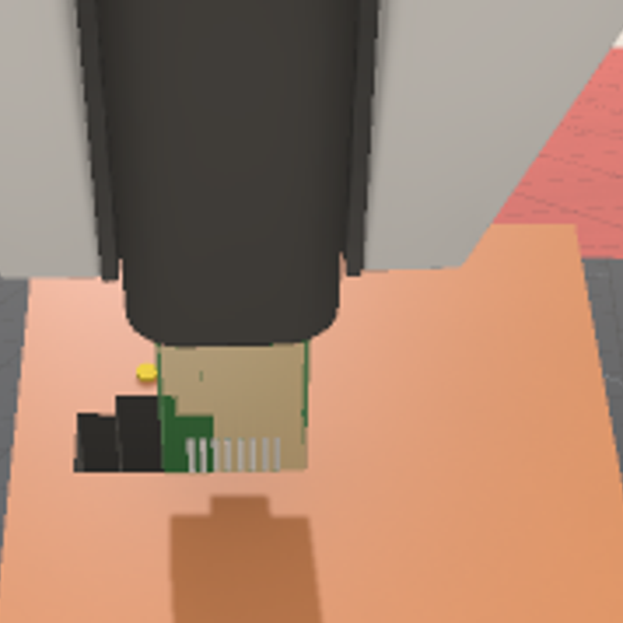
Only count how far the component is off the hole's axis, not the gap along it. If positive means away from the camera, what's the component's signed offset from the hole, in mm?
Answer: -4 mm
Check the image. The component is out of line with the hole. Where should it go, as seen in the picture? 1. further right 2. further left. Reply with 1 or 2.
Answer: 2
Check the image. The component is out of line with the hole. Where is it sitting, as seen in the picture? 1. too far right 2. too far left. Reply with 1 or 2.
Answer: 1
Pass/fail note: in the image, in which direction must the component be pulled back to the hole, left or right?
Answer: Left
